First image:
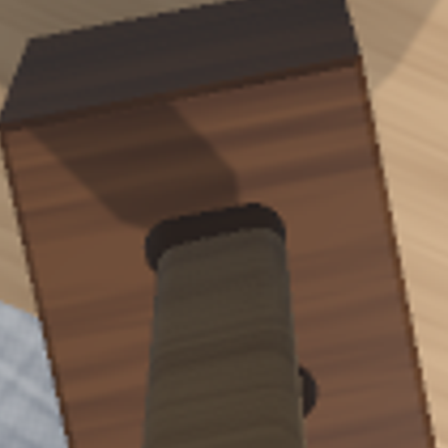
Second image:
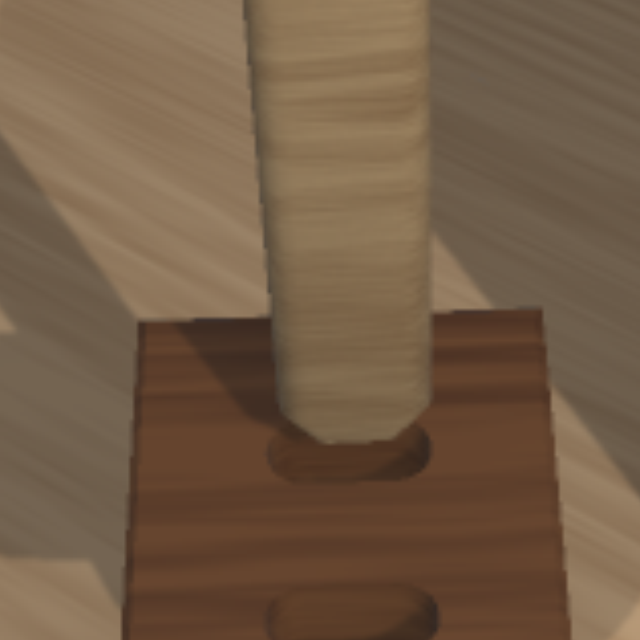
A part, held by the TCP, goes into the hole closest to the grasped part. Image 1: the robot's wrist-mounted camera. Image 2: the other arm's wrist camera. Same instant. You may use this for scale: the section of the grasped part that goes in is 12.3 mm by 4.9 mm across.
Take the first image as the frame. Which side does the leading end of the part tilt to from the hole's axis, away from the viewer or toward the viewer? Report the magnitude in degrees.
0.0 deg
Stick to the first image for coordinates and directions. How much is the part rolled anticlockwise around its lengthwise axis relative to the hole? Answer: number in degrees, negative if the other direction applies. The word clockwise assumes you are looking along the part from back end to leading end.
1.7
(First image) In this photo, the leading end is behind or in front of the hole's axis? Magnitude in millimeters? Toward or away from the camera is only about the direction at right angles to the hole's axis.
In front, 0.1 mm
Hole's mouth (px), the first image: (214, 242)
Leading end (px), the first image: (222, 250)
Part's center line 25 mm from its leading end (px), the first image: (222, 328)
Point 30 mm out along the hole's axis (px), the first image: (214, 335)
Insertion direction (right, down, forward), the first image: [0.00, -0.22, 0.97]
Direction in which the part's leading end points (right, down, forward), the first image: [0.00, -0.22, 0.97]
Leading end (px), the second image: (356, 427)
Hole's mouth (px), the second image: (348, 450)
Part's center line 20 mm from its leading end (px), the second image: (348, 264)
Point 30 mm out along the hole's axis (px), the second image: (336, 201)
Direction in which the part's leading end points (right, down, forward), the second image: [0.04, 0.64, 0.77]
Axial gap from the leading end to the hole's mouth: 3.2 mm
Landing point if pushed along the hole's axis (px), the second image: (357, 451)
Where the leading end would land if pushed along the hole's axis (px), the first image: (222, 241)
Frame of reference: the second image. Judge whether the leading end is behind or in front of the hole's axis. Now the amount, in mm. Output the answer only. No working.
In front, 0.1 mm
